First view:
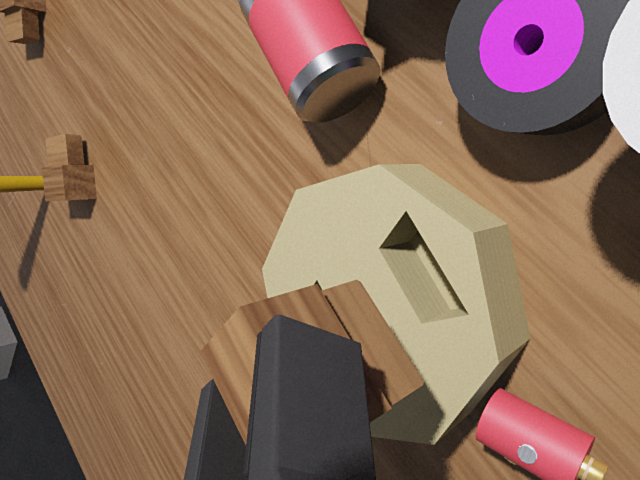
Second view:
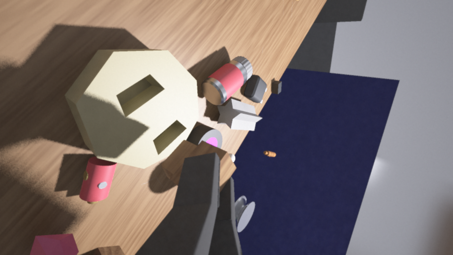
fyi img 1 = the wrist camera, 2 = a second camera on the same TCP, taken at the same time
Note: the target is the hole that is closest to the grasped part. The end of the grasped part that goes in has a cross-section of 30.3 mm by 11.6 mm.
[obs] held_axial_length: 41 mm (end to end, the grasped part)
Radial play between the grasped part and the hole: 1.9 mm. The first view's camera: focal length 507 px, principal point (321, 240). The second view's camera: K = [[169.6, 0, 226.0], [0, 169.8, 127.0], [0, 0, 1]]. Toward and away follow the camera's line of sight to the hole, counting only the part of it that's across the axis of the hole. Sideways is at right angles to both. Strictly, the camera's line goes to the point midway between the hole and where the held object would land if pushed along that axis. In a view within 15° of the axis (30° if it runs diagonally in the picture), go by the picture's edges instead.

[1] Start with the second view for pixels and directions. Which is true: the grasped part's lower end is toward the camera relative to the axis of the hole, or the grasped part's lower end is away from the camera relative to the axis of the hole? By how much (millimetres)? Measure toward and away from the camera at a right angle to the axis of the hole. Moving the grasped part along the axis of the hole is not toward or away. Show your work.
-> The second view: leading end at (176, 155), hole at (169, 135)
The first view: leading end at (377, 339), hole at (417, 273)
Let g be the gap along the axis, d the offset away from the second view's camera, and s the offset downward in the second view
s ≈ 10.7 mm
In the second view it looks 12.0 mm out along the axis: 0.65 g + 0.76 d - 0.04 s = 12.0
In the first view it looks 15.1 mm out along the axis: 0.53 g - 0.73 d - 0.43 s = 15.1
Solving: g = 27.4 mm, d = -7.1 mm
So: toward, 7.1 mm
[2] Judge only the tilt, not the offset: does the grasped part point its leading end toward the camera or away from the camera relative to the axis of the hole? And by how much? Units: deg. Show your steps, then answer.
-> Leading end at (176, 155)
10 mm back along its center line: (185, 160)
If it were straight, that would be at (185, 161)
The difference has a component of 0.4 px toward the camera
At about 0.94 px/mm, that's 0.4 / 0.94 = 0.4 mm
Its rear end leans asin(0.4 / 10) = 2° that way, so its leading end points away from the camera
So: away, 2 degrees
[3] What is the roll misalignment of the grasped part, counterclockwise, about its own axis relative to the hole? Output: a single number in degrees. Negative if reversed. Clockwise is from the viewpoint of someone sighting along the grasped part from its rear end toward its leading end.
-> 5
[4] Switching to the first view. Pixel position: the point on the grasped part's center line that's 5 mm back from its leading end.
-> (365, 344)
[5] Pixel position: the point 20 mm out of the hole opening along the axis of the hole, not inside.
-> (380, 285)
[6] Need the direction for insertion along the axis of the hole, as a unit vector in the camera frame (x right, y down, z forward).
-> [0.65, -0.12, 0.75]
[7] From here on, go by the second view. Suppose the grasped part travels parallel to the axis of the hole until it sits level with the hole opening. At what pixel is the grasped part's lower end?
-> (156, 142)
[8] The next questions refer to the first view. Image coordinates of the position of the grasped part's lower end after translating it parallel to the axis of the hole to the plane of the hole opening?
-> (429, 314)
